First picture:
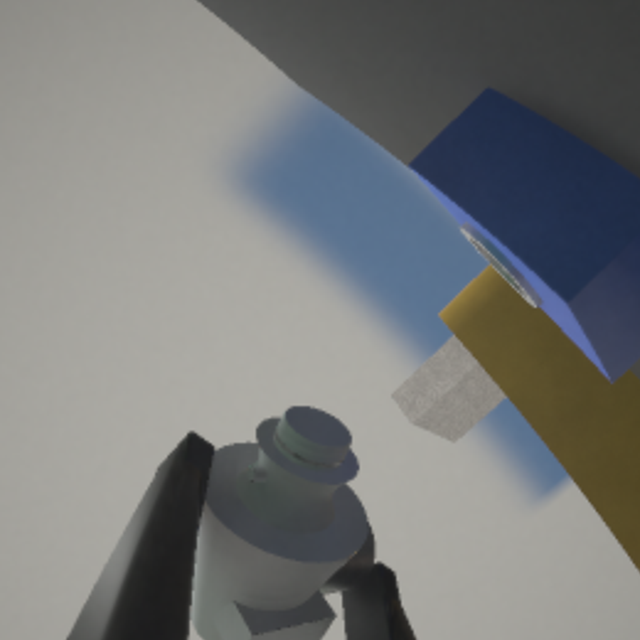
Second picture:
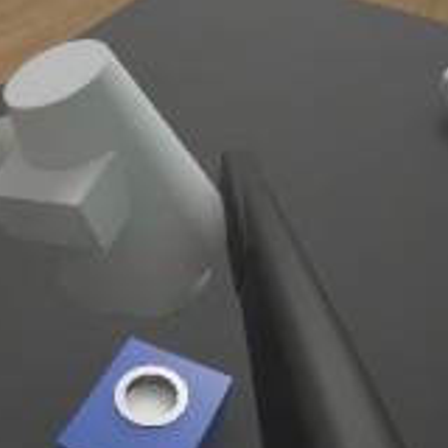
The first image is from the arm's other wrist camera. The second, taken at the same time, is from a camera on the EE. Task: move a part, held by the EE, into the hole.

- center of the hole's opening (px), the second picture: (151, 395)
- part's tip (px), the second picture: (169, 292)

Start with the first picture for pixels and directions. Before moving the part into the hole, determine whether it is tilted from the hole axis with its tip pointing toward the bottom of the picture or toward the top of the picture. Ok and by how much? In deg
19° up

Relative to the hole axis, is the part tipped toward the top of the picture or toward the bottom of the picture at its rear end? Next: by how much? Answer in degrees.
19° down

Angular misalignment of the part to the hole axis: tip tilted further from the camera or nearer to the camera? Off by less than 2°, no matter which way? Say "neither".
nearer

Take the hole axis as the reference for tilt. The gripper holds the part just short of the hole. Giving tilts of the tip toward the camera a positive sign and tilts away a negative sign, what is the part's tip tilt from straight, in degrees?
+9°
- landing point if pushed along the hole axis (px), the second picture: (160, 396)
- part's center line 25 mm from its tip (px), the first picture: (278, 514)
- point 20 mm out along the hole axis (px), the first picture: (425, 337)
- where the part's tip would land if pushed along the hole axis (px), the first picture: (491, 258)
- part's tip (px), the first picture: (318, 425)
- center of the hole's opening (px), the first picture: (498, 267)

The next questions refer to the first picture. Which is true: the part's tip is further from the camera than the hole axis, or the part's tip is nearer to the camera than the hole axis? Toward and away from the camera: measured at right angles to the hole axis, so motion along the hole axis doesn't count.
nearer

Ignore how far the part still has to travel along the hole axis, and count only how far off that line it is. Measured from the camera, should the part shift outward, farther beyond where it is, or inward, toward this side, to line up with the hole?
Outward
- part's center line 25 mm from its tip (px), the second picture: (132, 222)
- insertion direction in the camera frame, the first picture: [0.66, -0.64, -0.38]
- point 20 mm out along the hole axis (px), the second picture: (153, 357)
